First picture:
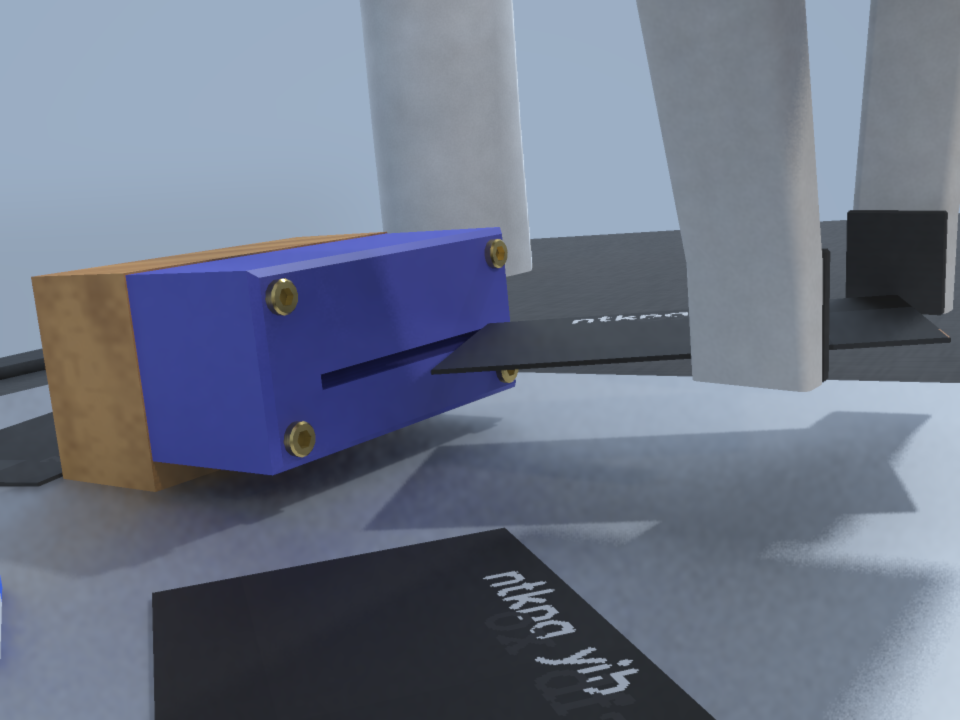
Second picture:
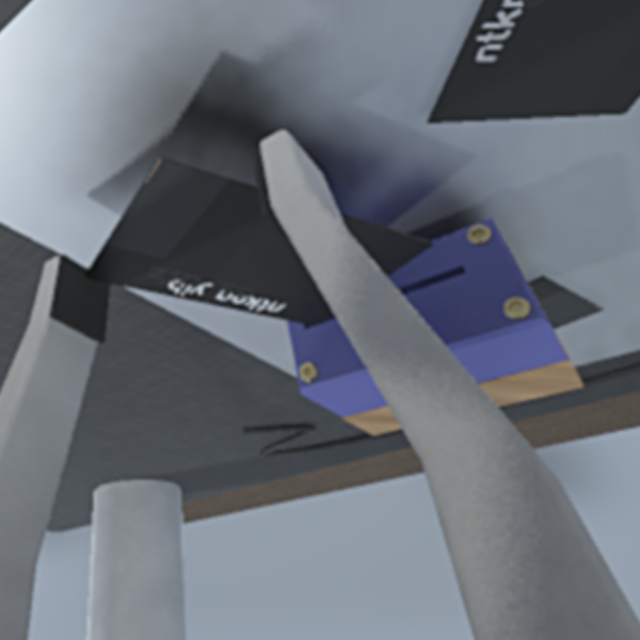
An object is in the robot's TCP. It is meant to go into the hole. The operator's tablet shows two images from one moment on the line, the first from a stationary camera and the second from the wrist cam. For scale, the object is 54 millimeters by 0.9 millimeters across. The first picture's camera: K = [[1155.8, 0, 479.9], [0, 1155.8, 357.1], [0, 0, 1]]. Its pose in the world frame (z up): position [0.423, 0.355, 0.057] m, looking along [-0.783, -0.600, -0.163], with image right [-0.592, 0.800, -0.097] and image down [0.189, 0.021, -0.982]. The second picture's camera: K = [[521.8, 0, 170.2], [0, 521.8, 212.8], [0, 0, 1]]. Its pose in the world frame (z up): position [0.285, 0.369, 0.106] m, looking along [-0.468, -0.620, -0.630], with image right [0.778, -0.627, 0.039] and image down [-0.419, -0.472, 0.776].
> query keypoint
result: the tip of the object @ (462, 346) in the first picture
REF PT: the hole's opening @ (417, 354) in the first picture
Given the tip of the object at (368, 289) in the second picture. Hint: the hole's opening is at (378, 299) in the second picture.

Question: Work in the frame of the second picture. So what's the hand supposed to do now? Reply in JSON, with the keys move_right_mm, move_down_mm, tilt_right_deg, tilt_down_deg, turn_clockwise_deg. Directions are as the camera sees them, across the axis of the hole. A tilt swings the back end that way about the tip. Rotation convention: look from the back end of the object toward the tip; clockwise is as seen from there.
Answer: {"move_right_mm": -1.3, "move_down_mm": -2.0, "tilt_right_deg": 25, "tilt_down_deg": -1, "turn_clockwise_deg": 0}
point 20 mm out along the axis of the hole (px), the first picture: (495, 356)
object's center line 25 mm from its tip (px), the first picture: (588, 337)
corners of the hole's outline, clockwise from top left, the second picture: (302, 322), (462, 264), (466, 273), (304, 329)
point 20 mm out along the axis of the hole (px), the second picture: (353, 276)
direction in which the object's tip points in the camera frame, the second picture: [0.90, 0.25, 0.36]
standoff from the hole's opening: 12.9 mm
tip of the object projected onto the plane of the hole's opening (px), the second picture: (383, 303)
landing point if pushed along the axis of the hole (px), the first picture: (412, 345)
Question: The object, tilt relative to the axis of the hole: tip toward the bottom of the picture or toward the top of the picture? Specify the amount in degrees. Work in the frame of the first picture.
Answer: 4.9° down
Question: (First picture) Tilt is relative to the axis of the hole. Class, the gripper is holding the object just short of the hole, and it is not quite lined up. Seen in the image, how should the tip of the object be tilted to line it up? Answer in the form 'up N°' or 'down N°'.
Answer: up 4.9°
